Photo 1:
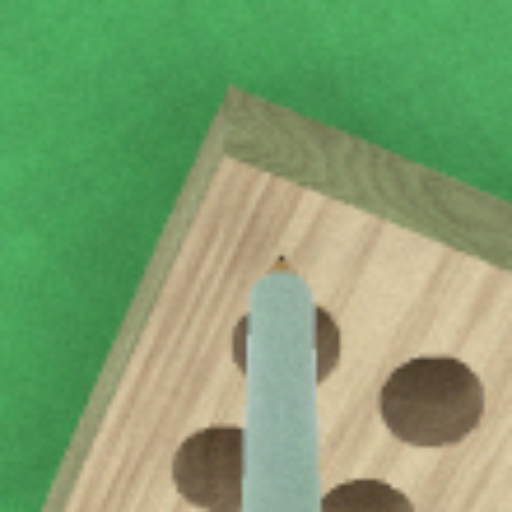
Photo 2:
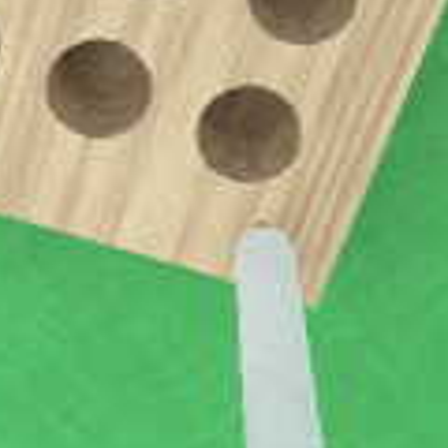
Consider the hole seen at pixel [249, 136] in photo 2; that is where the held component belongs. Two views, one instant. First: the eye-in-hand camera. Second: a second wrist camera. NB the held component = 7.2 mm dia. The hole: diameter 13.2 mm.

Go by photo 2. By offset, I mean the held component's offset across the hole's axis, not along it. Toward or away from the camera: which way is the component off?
Away from the camera
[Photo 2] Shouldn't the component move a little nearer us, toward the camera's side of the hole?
Yes
